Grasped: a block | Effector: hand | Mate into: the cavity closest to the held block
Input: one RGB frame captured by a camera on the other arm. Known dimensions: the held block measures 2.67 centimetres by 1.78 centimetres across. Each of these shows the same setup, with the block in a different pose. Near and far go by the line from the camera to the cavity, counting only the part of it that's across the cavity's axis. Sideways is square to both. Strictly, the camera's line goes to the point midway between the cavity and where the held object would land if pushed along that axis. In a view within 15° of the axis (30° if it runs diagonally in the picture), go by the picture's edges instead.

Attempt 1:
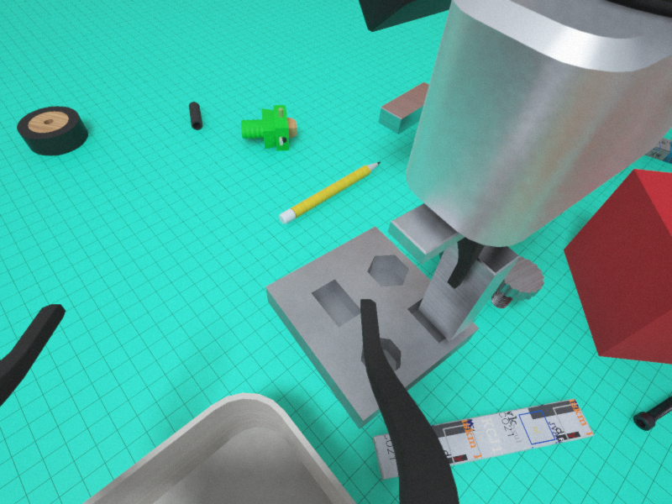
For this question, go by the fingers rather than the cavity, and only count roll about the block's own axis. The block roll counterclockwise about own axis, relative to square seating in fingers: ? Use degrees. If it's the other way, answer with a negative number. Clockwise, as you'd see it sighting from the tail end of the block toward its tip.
0.0
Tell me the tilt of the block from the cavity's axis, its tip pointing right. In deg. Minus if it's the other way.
+0.4
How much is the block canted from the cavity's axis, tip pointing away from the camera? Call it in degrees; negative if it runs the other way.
+1.4
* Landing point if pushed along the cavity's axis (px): (442, 320)

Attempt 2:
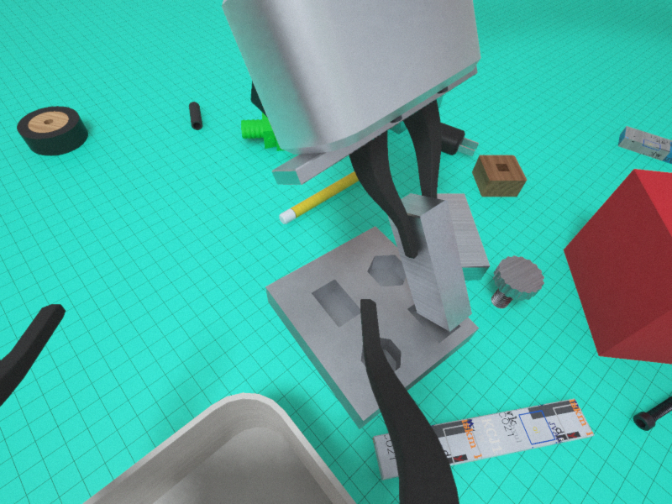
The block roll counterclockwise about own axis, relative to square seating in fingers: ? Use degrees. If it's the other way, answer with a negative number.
-12.9
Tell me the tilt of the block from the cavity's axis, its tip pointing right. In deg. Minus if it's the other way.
+31.7
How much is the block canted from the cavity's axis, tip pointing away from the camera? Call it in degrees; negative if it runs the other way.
-7.3
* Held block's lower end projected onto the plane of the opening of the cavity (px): (437, 324)

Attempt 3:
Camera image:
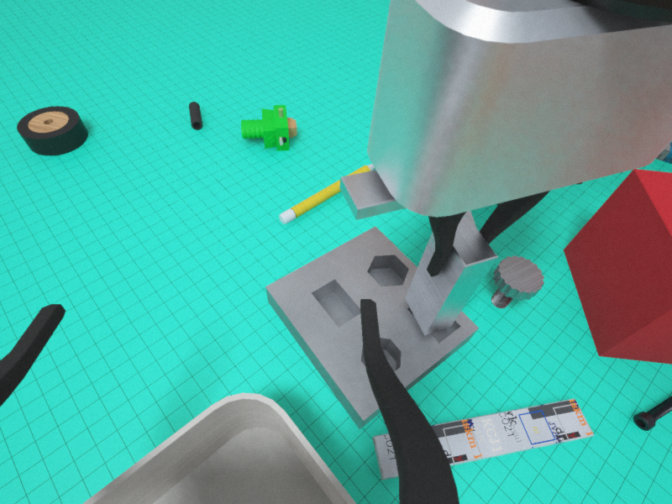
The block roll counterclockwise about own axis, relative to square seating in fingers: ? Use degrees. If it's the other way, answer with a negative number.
0.0
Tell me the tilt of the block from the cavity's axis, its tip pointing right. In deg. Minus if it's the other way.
-0.6
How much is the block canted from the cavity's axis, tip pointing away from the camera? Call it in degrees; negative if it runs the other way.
+0.3
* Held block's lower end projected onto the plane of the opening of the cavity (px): (425, 315)

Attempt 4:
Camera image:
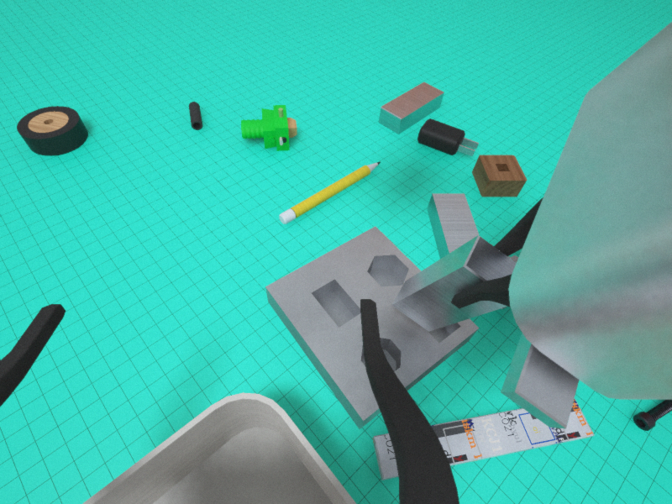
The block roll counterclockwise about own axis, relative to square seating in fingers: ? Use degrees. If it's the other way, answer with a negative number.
0.0
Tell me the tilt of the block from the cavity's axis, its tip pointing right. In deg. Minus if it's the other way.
-19.3
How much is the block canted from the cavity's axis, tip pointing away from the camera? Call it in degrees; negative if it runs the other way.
+7.2
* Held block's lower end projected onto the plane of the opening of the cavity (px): (411, 317)

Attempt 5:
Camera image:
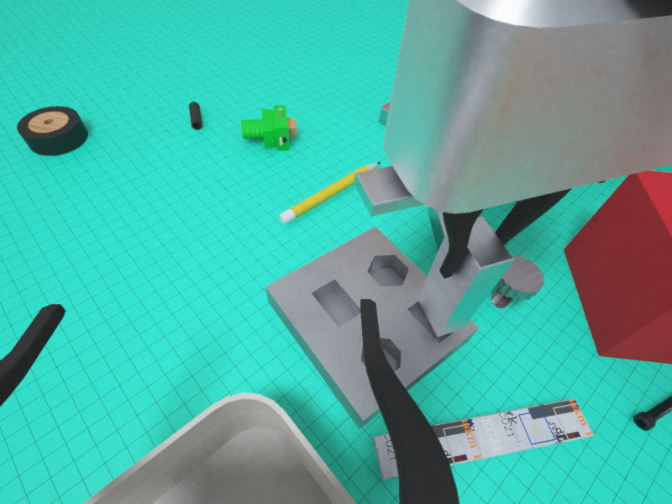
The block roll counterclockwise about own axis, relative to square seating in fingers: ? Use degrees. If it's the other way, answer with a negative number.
0.0
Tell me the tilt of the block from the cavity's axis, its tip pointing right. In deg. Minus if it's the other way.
+0.1
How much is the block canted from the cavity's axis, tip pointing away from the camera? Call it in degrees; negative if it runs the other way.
+1.8
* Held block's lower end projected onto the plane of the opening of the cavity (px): (437, 318)
